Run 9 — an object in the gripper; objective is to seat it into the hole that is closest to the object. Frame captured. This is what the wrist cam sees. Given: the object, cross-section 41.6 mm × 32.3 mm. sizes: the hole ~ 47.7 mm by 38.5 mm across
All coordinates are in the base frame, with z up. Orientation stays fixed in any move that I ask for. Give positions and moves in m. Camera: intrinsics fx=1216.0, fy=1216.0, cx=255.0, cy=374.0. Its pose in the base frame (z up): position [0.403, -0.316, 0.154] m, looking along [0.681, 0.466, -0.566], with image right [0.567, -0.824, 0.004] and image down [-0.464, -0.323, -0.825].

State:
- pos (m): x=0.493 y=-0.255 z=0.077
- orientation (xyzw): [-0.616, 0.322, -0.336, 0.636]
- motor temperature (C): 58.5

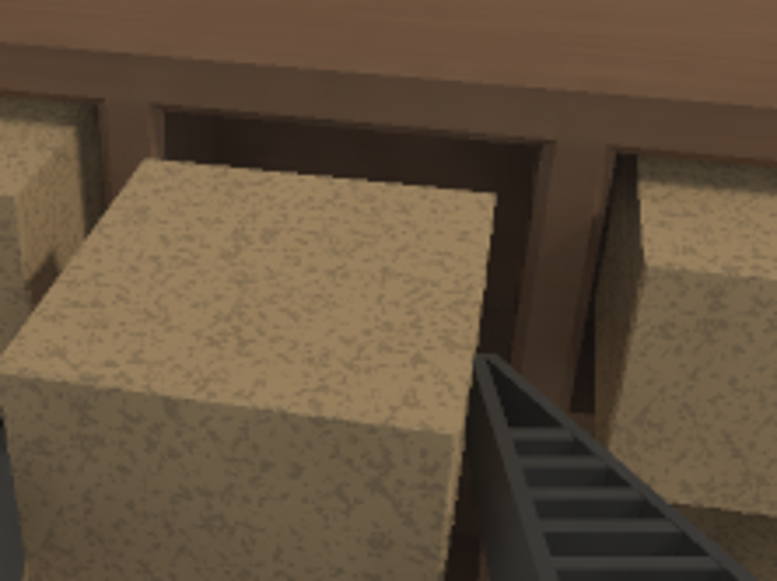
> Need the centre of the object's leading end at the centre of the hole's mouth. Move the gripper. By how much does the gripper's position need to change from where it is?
x=0.011 y=0.003 z=-0.002
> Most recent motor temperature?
58.5 C
